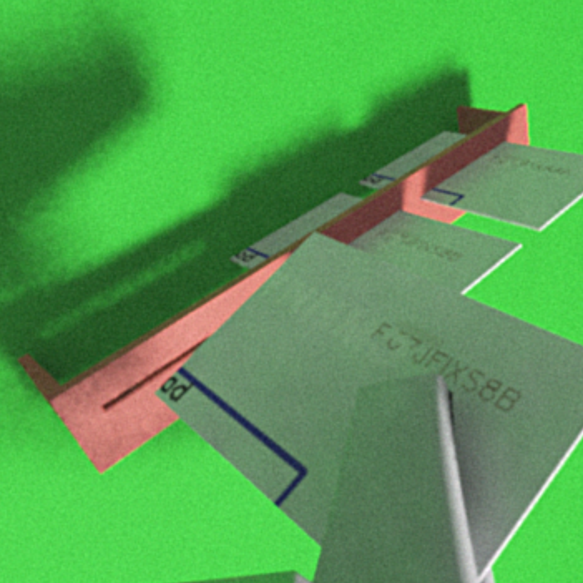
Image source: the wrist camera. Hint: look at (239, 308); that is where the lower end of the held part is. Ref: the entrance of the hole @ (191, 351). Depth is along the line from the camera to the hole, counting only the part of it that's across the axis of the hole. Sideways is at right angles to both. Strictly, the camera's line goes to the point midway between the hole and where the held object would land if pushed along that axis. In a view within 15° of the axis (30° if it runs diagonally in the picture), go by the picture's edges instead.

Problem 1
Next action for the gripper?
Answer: Swing the held part's rear end 2 deg toward the top of the picture, pivoting on its tip. Turn it 16 deg clockwise, as seen from its rear end. Shift the held part 1.58 cm toward the bottom of the picture and 1.93 cm away from the viewer. Then guide it straight in.
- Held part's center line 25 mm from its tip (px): (301, 347)
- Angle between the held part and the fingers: 49 deg
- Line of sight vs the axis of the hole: 37 deg
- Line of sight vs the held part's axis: 38 deg
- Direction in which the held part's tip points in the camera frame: [-0.70, -0.35, 0.62]
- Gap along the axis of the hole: 3.24 cm
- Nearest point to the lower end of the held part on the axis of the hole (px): (255, 394)
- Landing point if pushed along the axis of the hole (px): (171, 273)
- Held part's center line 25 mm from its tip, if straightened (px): (304, 343)
